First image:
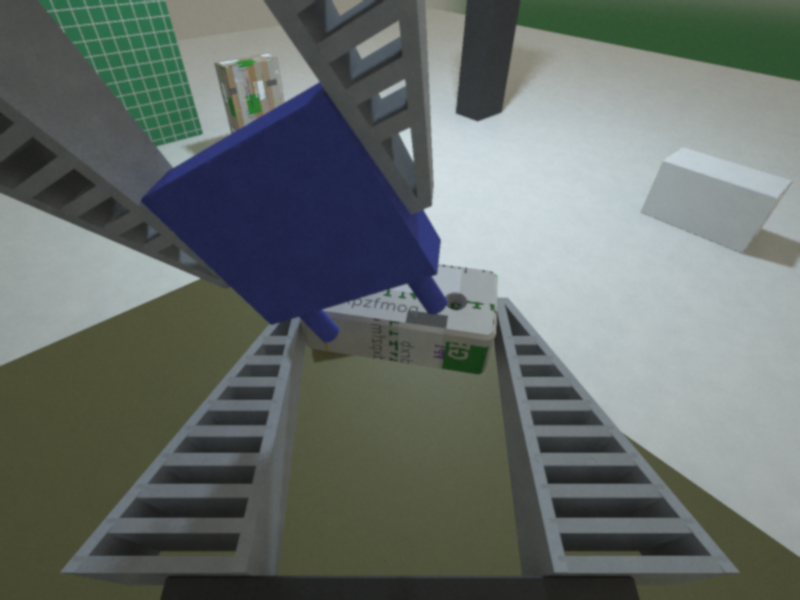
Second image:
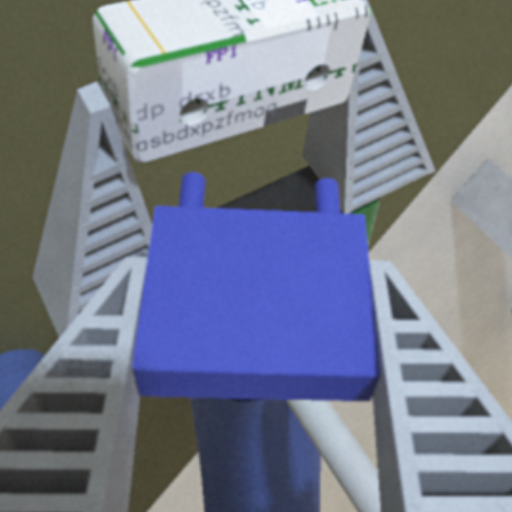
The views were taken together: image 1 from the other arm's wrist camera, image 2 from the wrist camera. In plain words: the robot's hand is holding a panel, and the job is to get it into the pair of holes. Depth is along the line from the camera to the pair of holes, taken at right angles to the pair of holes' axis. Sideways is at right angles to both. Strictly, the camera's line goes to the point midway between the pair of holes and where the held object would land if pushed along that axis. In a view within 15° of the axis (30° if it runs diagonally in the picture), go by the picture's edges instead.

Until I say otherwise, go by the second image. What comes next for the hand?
Tilt the panel's back end 24.7° right and 17.5° farther from the camera, pivoting on its leading end. Twist it 3.1° clockwise, as seen from its back end. Move the panel 12 mm right and 15 mm closer to the camera. Then slide it straight in.
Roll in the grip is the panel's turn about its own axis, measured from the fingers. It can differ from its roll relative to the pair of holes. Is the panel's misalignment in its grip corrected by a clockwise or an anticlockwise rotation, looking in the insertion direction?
Anticlockwise
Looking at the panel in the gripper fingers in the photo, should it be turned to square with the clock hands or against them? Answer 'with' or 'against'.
against
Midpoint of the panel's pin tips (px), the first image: [381, 322]
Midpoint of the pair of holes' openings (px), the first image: [402, 293]
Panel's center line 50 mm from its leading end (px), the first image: [249, 160]
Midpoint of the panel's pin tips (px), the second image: [260, 182]
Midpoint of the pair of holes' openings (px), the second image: [258, 93]
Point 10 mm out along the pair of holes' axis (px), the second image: [280, 121]
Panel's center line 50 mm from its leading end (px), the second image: [257, 365]
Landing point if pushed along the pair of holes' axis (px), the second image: [242, 156]
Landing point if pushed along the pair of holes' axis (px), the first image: [382, 343]
